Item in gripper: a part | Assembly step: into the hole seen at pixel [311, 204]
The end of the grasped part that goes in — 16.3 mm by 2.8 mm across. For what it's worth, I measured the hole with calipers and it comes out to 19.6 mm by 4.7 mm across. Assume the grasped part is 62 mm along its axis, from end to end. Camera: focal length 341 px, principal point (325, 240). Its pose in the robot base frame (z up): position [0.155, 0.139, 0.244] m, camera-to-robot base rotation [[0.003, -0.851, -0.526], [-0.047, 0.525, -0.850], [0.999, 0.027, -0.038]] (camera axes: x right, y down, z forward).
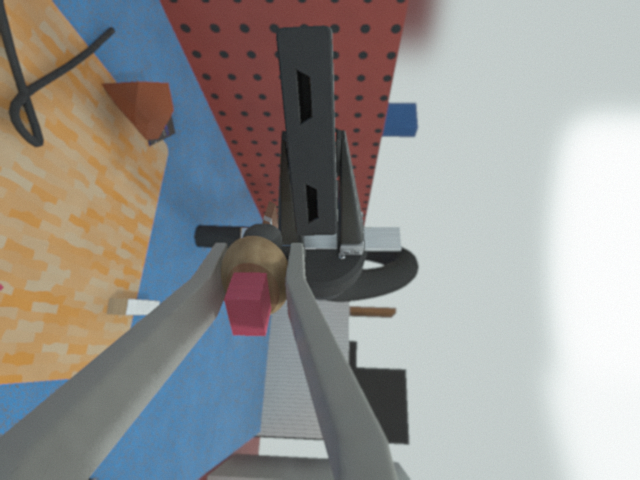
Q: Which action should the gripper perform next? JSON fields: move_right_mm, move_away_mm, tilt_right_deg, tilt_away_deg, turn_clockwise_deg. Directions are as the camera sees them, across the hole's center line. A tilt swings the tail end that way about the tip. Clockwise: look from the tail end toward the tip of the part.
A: {"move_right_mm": 15.7, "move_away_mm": -9.2, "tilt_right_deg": -2, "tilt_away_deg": -4, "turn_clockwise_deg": -2}
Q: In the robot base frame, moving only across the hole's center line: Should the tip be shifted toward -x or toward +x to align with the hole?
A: +x
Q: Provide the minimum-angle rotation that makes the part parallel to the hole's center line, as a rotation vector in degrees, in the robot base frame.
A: [0, 0, -5]
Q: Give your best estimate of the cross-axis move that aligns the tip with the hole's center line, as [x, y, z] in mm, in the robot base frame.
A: [4.7, -0.3, 17.5]
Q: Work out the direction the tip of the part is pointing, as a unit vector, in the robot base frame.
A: [0.08, -1.00, -0.02]
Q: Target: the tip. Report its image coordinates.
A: (274, 215)
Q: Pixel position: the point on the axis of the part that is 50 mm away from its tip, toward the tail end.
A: (252, 292)
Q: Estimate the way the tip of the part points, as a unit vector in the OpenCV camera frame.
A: [0.02, -0.59, 0.81]
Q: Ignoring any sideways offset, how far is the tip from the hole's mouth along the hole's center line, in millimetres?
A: 2.8 mm
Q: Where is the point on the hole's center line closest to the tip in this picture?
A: (311, 207)
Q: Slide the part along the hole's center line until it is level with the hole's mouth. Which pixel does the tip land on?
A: (275, 212)
